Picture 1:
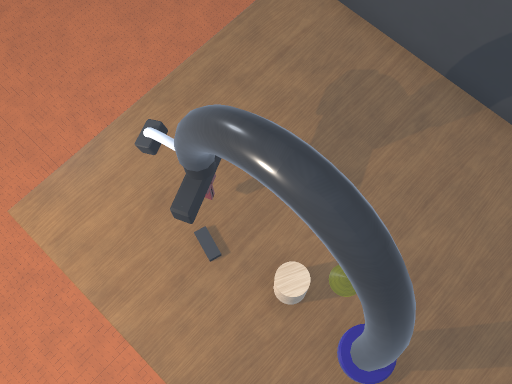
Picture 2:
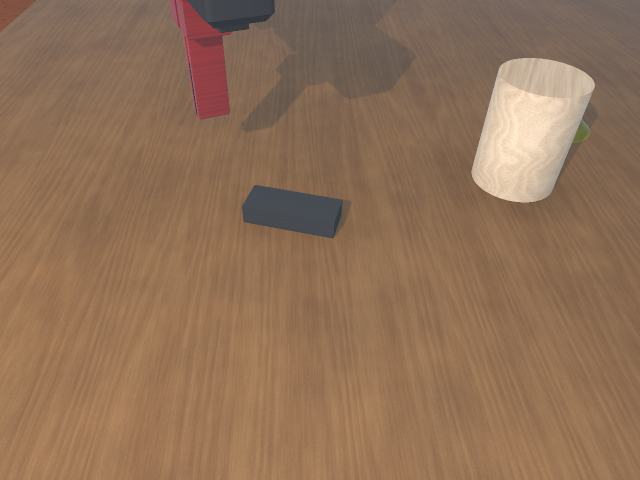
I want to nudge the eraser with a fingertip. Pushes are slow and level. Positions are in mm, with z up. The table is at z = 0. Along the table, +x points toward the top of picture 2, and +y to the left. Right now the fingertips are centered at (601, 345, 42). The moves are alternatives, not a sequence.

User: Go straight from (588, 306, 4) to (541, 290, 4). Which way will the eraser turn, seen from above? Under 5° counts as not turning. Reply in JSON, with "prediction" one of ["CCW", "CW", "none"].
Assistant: {"prediction": "CCW"}

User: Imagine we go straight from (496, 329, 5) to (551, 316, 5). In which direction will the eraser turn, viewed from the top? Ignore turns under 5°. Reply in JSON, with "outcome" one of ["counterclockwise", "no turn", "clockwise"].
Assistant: {"outcome": "clockwise"}

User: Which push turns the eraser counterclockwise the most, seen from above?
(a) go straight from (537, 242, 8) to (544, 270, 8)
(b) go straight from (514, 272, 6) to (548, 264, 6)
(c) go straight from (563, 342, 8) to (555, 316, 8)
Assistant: (b)

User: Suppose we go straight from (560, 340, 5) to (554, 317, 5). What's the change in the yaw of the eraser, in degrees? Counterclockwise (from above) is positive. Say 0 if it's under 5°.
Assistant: 0

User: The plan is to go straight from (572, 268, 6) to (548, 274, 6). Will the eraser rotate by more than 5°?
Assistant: Yes

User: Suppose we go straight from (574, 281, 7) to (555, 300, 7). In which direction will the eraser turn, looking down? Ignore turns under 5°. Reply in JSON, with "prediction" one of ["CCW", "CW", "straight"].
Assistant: {"prediction": "CCW"}

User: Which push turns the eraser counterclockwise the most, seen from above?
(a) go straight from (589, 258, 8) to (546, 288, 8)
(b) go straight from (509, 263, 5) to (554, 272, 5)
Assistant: (b)

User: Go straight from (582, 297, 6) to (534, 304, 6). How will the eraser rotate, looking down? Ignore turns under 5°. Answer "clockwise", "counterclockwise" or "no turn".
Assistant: counterclockwise

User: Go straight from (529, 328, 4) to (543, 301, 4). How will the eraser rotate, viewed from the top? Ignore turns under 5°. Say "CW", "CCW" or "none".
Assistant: CW

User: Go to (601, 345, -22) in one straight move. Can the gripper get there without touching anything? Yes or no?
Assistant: No

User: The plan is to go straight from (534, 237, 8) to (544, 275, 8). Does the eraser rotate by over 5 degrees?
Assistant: No.

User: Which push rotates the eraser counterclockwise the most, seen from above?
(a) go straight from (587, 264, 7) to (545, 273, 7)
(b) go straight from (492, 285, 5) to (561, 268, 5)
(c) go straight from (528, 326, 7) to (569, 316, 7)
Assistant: (b)
